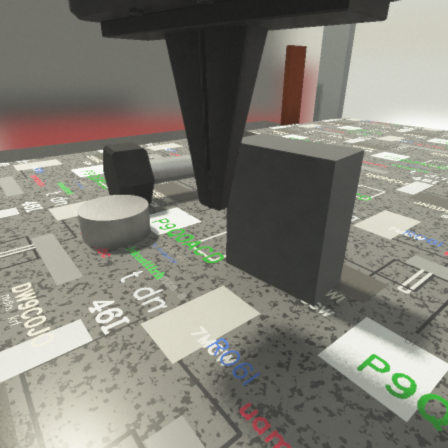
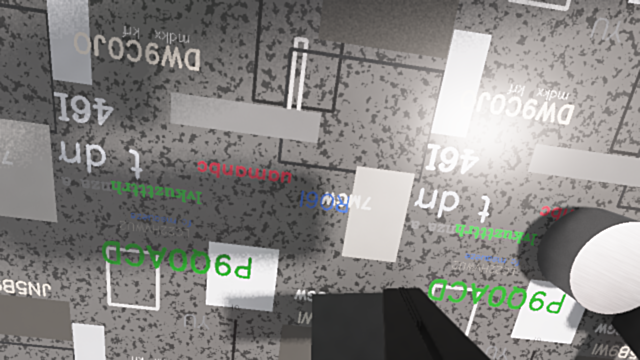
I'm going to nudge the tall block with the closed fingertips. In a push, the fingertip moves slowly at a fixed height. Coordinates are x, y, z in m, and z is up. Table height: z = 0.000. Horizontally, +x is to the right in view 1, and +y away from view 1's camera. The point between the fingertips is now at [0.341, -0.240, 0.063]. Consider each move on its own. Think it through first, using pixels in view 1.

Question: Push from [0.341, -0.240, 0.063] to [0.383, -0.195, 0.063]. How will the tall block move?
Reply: Center of mass: [285, 213]
Path: [213, 206] to [290, 176]
The push is 0.063 m up, and the edge of the base is 0.016 m past the center of mass.
Tipping takes table friction over about 0.3, and most tables have more.
Answer: It starts to tip over.

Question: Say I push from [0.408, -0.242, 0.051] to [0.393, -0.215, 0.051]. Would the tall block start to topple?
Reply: Center of mass: [285, 213]
Path: [363, 234] to [315, 210]
The push is 0.051 m up, and the edge of the base is 0.035 m past the center of mass.
Tipping takes table friction over about 0.7, and most tables have less.
Answer: No

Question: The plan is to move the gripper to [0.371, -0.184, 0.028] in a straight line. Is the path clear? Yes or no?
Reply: Path of the gripper's tip: [213, 206] to [264, 224]
Height above the table: 0.063 m to 0.028 m
After 0.049 m, a finger hits the tall block at [262, 146].
Answer: No
